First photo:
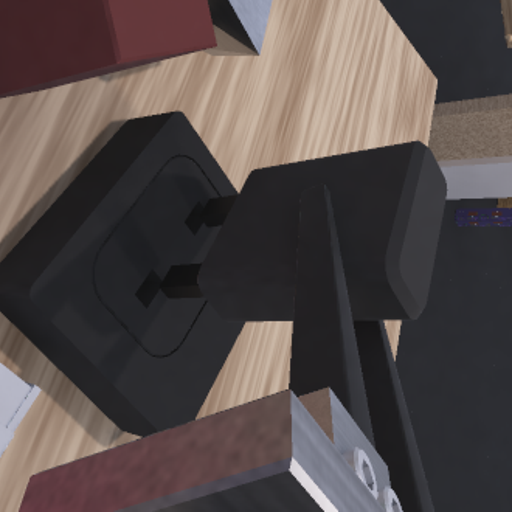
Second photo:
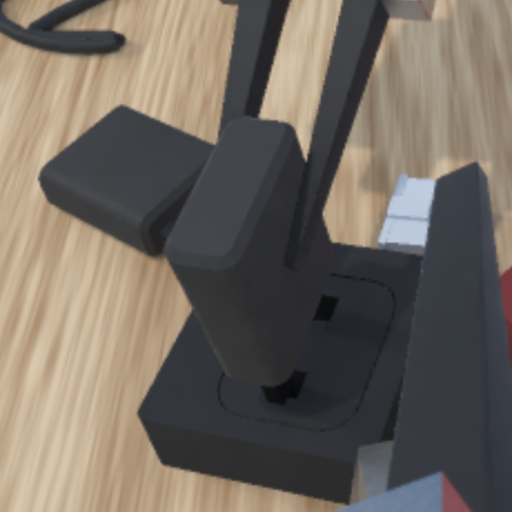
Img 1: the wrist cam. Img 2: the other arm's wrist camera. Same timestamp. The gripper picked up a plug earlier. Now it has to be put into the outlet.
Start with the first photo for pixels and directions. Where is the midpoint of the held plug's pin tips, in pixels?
(188,245)

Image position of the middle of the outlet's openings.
(174,251)

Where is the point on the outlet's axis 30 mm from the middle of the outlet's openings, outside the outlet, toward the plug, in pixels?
(269,254)

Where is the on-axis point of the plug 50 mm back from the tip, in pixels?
(371,227)

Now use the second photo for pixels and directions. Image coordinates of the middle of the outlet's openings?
(309,344)

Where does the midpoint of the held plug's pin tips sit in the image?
(297,349)

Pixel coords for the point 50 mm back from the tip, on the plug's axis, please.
(244,219)

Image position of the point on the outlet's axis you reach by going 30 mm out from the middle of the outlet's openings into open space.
(284,260)

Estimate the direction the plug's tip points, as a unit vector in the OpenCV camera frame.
[0.13, 0.69, 0.71]

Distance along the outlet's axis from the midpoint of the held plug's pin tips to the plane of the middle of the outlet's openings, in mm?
1.9 mm

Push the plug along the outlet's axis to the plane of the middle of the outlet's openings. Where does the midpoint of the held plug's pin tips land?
(299,354)

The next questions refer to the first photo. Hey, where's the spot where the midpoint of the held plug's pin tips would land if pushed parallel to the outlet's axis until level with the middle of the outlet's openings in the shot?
(183,245)

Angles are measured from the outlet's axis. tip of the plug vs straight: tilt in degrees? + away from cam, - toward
-3.5°

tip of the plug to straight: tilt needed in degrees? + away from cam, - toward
+3.5°

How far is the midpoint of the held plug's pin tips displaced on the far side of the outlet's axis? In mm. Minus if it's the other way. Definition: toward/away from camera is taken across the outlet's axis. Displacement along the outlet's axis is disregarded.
3.0

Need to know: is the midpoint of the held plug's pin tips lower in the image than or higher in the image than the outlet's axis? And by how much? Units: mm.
higher, 1.5 mm
